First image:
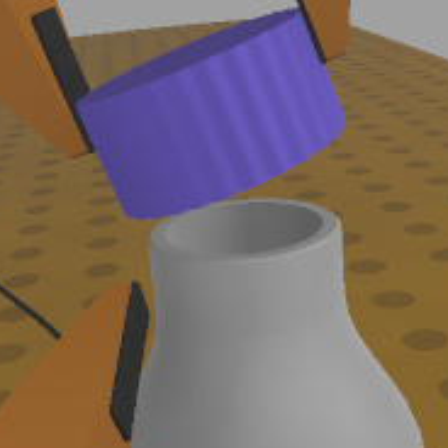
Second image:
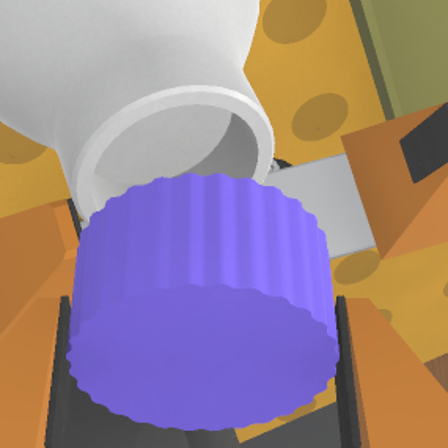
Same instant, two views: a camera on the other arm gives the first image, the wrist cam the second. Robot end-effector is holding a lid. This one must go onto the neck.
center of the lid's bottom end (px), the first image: (233, 163)
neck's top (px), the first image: (243, 226)
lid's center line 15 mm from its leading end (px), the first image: (194, 69)
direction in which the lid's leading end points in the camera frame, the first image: [0.34, 0.87, 0.36]
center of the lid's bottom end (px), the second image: (202, 259)
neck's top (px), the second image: (176, 173)
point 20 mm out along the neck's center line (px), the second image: (220, 277)
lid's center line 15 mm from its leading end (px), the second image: (202, 349)
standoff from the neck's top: 11.7 mm
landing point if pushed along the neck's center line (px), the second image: (178, 201)
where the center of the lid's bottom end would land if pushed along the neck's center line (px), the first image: (240, 238)
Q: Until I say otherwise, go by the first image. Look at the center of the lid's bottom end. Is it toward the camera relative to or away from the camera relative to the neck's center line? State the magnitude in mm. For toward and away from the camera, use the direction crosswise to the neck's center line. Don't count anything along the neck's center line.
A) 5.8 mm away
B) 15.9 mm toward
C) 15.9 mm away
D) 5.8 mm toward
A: D
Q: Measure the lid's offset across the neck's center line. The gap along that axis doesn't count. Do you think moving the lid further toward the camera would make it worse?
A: Yes
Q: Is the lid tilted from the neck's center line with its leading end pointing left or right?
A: right
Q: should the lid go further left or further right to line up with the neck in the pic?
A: further right
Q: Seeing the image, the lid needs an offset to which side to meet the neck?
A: The right
